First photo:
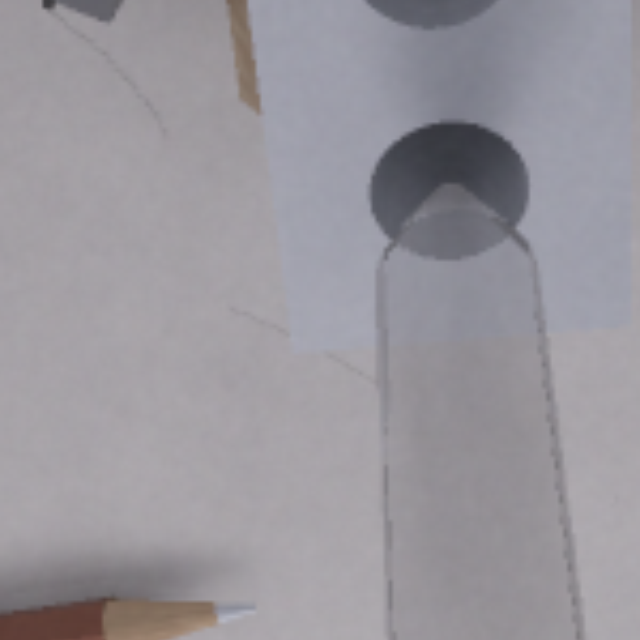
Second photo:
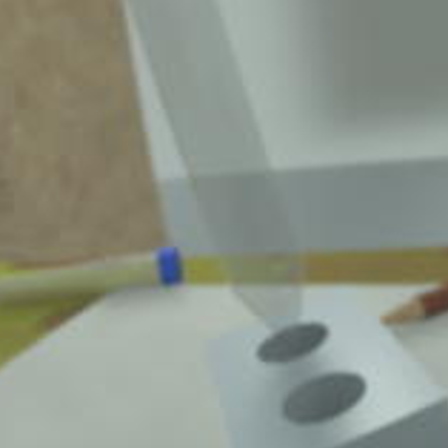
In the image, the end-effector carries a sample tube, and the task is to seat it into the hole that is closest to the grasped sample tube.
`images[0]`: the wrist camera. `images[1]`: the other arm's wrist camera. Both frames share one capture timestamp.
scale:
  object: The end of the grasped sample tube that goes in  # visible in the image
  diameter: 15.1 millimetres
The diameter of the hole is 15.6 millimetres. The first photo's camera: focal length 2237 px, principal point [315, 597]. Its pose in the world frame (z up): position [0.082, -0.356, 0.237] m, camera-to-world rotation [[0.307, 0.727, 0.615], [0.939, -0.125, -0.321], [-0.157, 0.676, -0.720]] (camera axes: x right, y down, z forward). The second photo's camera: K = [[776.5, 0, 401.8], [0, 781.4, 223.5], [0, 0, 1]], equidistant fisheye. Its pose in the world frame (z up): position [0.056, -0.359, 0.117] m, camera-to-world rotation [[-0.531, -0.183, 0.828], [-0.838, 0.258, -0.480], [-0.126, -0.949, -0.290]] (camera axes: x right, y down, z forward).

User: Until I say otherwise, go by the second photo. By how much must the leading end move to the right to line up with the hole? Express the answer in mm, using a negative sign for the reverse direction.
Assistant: 0.0
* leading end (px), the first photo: [450, 200]
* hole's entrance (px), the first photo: [449, 192]
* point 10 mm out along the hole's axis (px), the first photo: [454, 250]
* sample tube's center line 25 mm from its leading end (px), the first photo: [462, 353]
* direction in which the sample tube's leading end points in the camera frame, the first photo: [0.00, -0.67, 0.74]
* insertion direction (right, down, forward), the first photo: [0.00, -0.67, 0.74]
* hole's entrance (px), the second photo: [292, 342]
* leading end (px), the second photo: [290, 336]
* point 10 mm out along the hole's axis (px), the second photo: [275, 298]
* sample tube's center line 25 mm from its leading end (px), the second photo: [247, 222]
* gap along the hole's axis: 1.4 mm
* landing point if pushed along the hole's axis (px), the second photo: [292, 342]
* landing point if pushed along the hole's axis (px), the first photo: [449, 192]
